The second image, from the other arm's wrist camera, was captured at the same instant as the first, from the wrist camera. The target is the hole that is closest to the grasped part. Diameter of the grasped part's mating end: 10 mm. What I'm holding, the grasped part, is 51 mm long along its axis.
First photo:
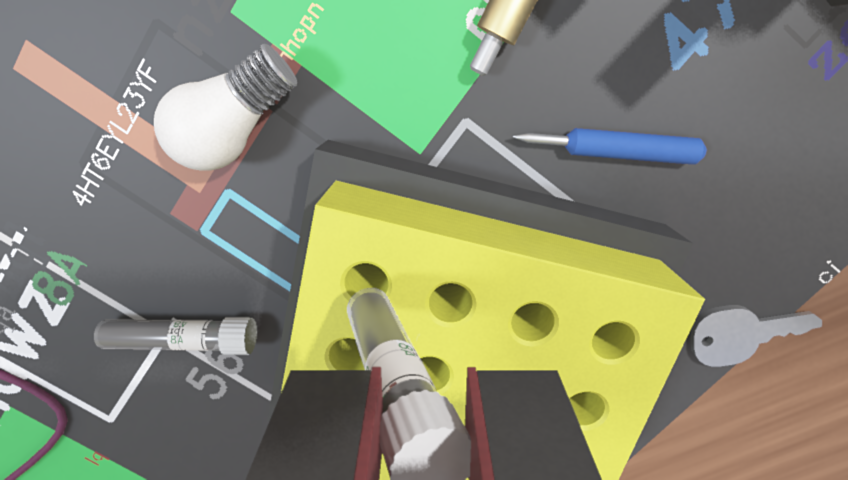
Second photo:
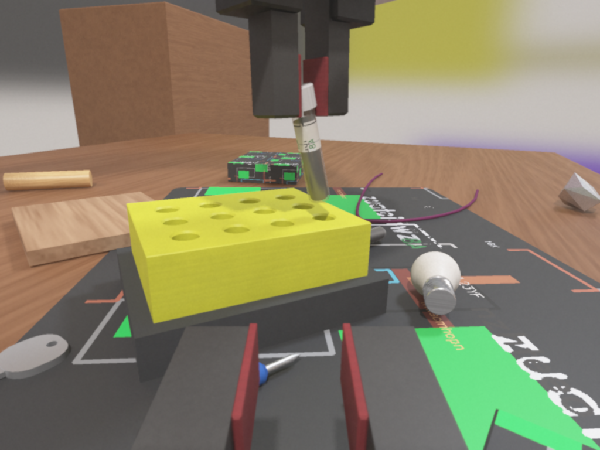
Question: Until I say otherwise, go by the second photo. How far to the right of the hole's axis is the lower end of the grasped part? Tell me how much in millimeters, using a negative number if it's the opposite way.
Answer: -2
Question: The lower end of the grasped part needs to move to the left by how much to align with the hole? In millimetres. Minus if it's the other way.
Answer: -2
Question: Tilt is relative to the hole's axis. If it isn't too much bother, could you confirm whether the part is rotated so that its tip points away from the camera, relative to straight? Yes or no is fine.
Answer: Yes
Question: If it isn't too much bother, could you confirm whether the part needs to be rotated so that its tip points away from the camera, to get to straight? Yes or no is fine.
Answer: No
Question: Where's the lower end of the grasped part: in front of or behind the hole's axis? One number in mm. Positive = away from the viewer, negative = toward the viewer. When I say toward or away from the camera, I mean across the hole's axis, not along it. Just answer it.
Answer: 0
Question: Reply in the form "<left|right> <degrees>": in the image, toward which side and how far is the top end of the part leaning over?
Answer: left 12
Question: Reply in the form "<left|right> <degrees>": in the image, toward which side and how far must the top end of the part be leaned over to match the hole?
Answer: right 12
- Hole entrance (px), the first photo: (366, 285)
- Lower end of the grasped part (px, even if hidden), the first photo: (368, 306)
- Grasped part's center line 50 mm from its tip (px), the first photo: (431, 459)
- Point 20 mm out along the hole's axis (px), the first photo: (354, 324)
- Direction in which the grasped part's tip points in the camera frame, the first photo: [-0.28, -0.31, 0.91]
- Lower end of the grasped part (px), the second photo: (319, 198)
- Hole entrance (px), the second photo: (323, 216)
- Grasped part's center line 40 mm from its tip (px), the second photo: (303, 114)
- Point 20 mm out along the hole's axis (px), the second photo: (324, 175)
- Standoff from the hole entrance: 9 mm
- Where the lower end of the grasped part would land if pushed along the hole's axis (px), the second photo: (319, 216)
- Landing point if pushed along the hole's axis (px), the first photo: (372, 289)
